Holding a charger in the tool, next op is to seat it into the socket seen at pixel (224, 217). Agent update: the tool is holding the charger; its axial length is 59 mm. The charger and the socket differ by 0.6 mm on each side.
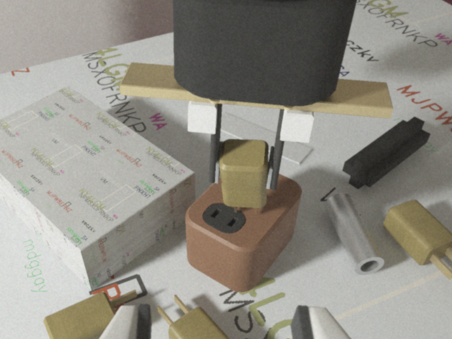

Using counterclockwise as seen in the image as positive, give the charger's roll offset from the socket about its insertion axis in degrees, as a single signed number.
28
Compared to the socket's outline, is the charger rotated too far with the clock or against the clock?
against
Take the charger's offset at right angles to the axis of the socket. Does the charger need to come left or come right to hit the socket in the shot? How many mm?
Left, 13 mm
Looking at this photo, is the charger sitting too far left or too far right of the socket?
It's sitting too far right.
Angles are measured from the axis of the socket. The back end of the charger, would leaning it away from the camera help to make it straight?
Yes
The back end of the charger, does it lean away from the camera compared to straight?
No
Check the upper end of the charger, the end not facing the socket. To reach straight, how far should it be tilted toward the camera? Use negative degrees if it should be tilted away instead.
-12°
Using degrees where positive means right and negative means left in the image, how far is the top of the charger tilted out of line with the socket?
-4°
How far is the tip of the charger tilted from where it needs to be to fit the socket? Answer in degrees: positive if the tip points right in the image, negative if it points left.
+4°
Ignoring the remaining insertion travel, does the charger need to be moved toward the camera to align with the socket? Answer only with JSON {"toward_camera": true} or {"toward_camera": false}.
{"toward_camera": true}
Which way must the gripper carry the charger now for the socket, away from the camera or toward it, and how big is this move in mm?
Toward the camera, 6 mm.
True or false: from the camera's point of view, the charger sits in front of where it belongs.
False
